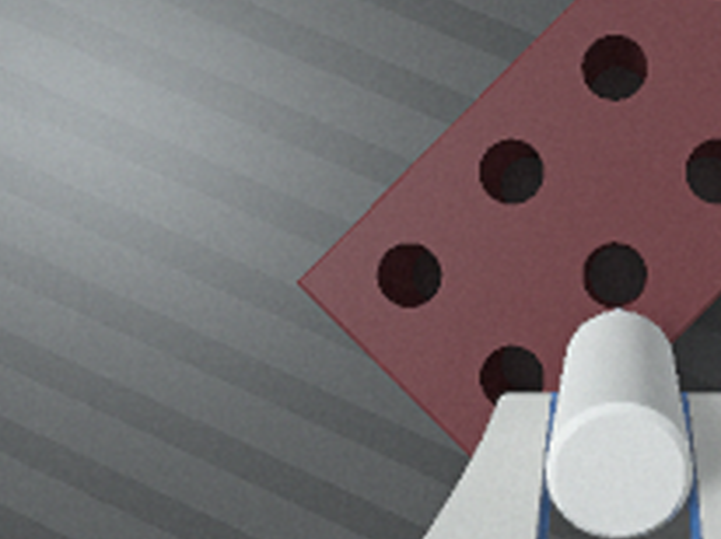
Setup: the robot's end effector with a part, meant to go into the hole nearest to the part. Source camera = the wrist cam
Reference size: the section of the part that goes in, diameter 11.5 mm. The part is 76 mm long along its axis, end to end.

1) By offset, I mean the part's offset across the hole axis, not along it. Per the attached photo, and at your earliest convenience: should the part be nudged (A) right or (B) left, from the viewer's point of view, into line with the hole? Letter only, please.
B
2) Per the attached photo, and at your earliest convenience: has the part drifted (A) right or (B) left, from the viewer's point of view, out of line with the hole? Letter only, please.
A
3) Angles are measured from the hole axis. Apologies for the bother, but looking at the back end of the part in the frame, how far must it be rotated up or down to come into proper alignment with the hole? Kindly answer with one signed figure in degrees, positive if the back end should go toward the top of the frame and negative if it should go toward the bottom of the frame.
+11.9°
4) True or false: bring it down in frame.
False
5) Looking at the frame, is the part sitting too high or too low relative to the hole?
Too low
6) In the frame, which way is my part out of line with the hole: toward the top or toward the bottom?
bottom
